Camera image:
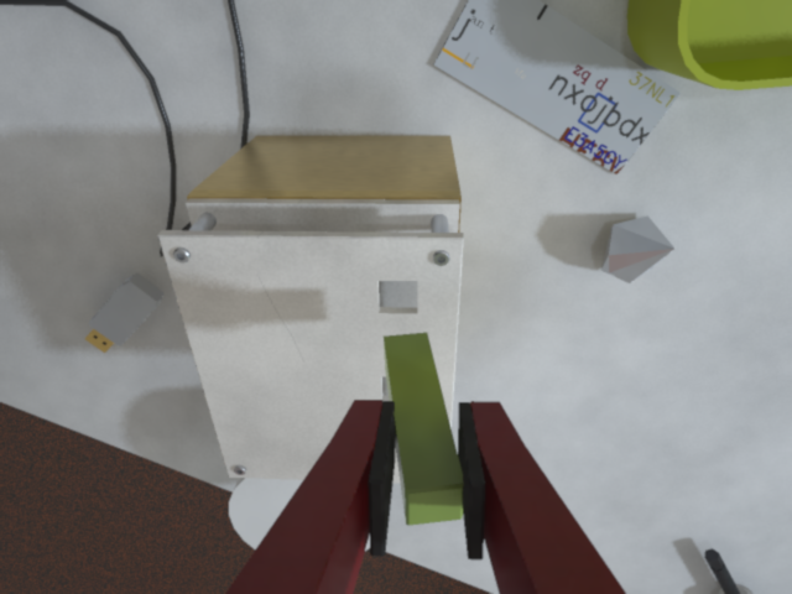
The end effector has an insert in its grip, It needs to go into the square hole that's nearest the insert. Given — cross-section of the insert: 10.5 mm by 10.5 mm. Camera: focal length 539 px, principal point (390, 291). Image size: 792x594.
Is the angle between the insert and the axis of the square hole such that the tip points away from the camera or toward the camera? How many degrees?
0 deg
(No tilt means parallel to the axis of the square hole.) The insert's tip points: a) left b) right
a
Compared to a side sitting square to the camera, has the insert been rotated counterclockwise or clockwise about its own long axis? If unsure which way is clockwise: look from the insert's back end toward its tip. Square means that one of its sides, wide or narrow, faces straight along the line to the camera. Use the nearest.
Clockwise
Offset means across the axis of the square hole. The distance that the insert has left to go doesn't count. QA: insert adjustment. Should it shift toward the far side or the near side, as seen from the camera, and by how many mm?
Near side, 1.1 mm
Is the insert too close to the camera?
No.
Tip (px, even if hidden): (405, 349)
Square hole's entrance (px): (397, 297)
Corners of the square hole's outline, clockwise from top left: (377, 280), (417, 281), (417, 313), (378, 313)
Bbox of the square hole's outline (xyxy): [377, 280, 417, 313]
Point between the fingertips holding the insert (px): (426, 431)
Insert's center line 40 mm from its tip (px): (432, 493)
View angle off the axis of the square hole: 35 deg
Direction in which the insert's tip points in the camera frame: [-0.10, -0.56, 0.82]
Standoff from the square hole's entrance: 20.3 mm
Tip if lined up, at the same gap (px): (394, 345)
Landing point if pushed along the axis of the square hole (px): (407, 301)
